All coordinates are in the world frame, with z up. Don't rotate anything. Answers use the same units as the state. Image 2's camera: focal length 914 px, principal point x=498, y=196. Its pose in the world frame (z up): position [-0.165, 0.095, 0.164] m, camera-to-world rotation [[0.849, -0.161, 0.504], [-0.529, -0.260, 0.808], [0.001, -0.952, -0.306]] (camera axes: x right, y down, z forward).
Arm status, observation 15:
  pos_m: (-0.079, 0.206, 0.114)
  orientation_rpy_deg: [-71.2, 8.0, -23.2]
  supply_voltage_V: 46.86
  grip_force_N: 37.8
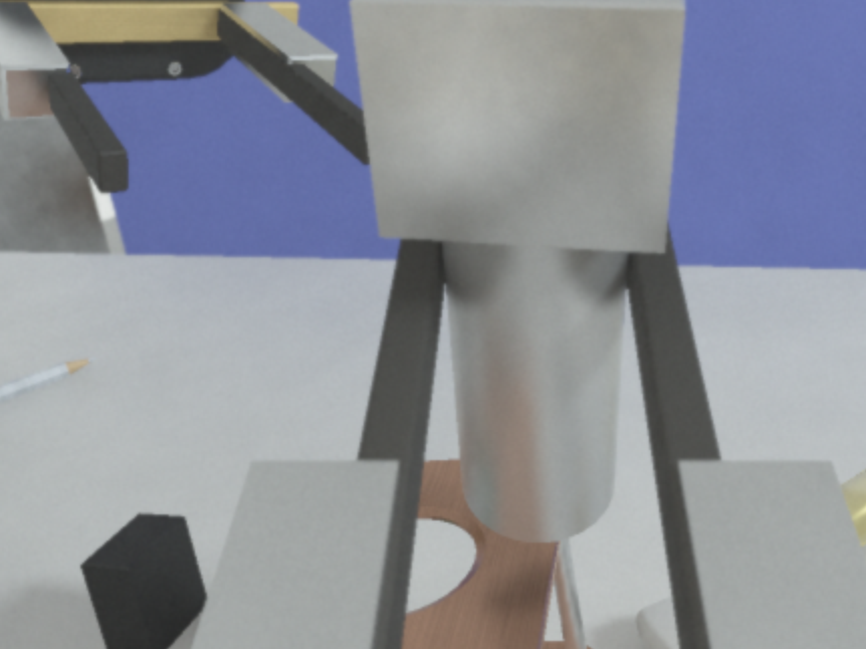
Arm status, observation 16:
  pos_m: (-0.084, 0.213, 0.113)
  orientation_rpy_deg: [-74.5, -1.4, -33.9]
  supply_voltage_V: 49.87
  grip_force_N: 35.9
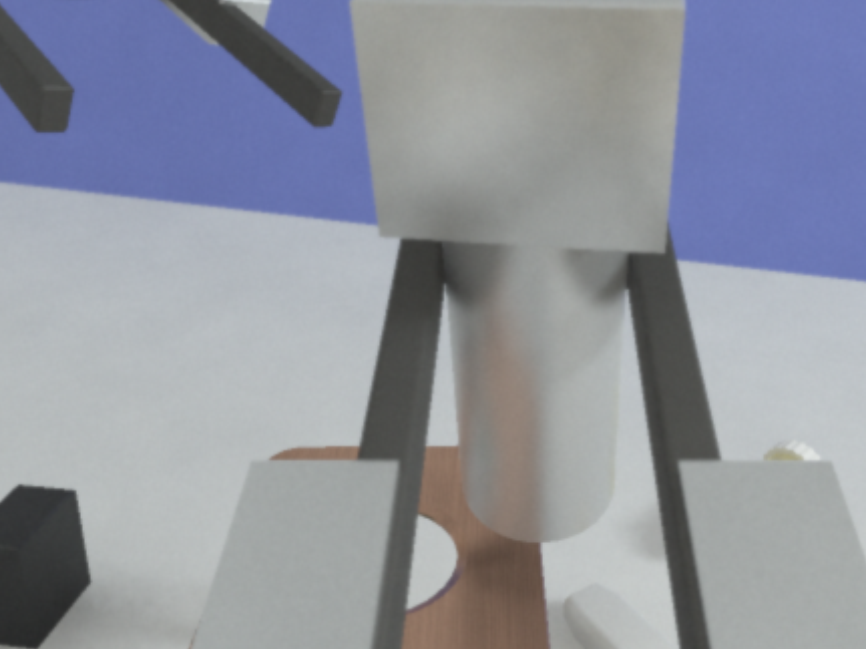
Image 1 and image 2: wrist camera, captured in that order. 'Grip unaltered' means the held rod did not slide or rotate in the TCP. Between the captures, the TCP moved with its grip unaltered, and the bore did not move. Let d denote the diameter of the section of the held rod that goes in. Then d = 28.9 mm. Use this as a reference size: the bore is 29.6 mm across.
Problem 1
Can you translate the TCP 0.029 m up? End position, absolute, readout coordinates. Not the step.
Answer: (-0.084, 0.213, 0.142)
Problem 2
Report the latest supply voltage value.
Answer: 49.87 V
